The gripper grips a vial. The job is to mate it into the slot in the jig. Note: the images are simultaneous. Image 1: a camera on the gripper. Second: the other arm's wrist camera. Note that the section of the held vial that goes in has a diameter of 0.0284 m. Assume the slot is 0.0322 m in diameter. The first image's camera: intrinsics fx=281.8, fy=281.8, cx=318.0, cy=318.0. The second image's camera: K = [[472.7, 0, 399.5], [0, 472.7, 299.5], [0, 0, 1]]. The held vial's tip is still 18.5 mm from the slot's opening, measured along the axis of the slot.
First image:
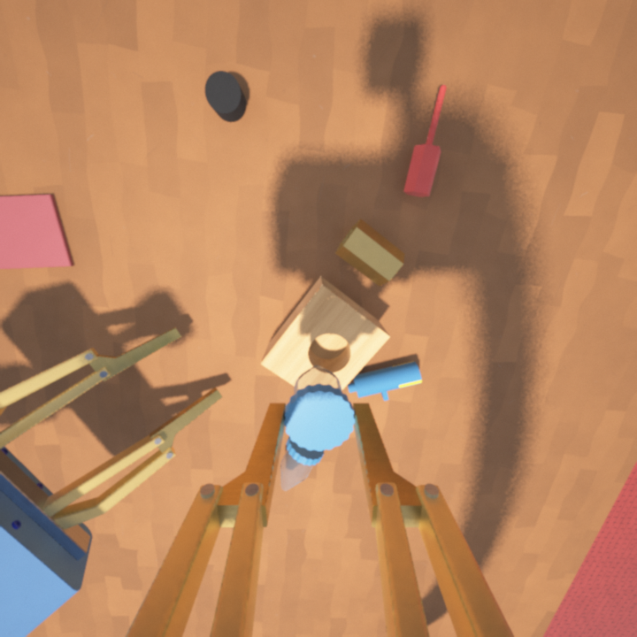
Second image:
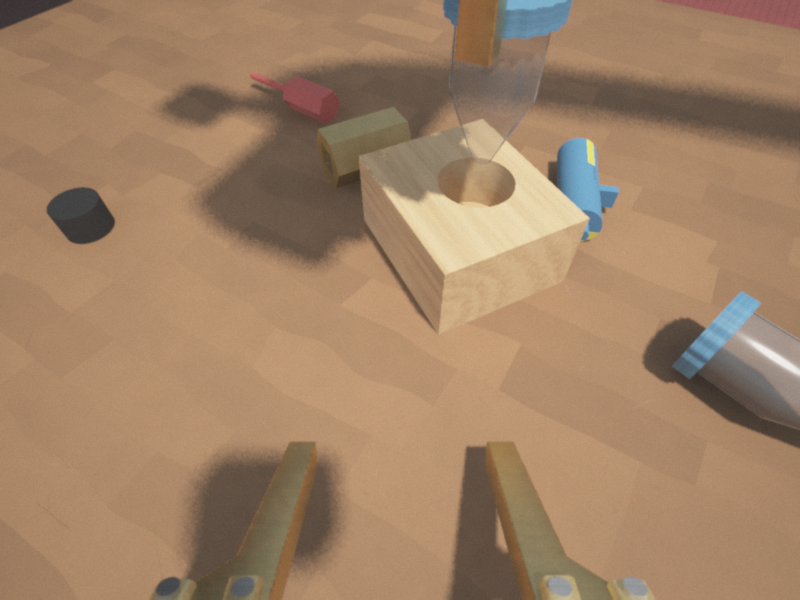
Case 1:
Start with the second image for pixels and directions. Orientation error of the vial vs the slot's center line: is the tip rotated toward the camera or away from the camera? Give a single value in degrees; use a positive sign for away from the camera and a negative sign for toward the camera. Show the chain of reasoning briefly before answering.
If it were straight, the vial would be seen about 55° from end-on
It's seen about 56° from end-on
Its back end leans 56 - 55 = 1° away from the camera, so its tip points toward the camera
Final answer: -1
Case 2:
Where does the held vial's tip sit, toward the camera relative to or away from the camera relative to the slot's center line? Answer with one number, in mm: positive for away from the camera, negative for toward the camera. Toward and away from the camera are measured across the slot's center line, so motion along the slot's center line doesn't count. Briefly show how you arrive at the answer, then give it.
The second image: tip at [481, 158], slot at [476, 181]
The first image: tip at [316, 369], slot at [329, 353]
Let g be the gap along the axis, d the offset away from the second image's camera, and s the offset to the right in the second image
s ≈ 0.7 mm
In the second image it looks 8.2 mm out along the axis: 0.79 g + 0.62 d = 8.2
In the first image it looks -10.1 mm across the axis (right is positive): 0.99 d + 0.14 s = -10.1
Solving: g = 18.5 mm, d = -10.3 mm
Final answer: -10.3
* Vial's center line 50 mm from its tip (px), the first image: [319, 414]
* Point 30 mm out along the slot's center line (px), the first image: [331, 373]
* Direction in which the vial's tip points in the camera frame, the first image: [-0.03, -0.29, 0.96]
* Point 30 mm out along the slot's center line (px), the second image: [486, 114]
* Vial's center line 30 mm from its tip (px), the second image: [494, 77]
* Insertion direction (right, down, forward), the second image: [0.01, 0.61, 0.79]
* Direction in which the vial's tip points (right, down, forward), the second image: [0.00, 0.62, 0.78]
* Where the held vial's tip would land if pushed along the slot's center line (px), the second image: [475, 197]
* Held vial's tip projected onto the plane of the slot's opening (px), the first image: [316, 358]
